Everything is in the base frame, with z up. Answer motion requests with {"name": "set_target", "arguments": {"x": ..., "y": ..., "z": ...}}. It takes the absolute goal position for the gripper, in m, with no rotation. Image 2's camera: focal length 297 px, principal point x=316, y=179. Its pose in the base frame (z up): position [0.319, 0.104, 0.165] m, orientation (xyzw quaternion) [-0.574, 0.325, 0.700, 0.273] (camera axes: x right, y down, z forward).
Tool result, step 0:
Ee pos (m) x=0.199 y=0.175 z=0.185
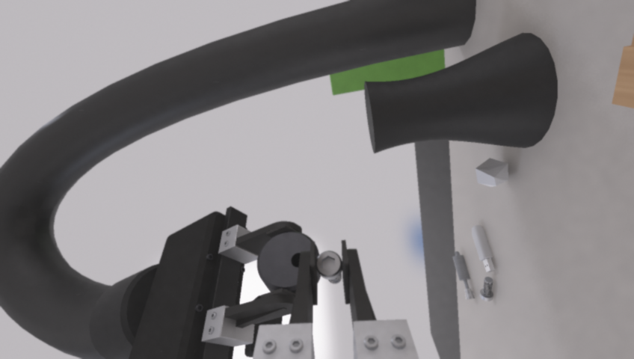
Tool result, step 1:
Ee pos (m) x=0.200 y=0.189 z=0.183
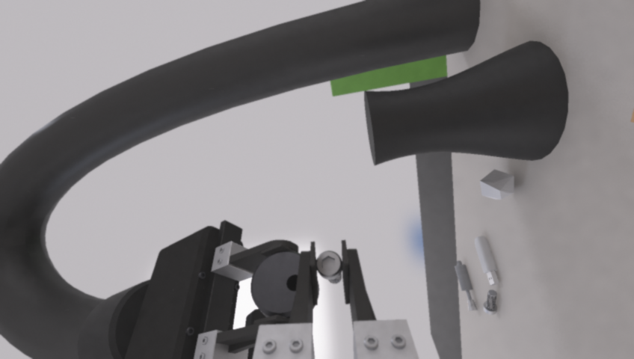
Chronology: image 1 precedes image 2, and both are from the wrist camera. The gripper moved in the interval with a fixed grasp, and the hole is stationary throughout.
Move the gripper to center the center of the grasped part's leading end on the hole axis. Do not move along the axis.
{"name": "set_target", "arguments": {"x": 0.202, "y": 0.187, "z": 0.205}}
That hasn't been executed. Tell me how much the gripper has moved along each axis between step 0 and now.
x=0.001 y=0.014 z=-0.002
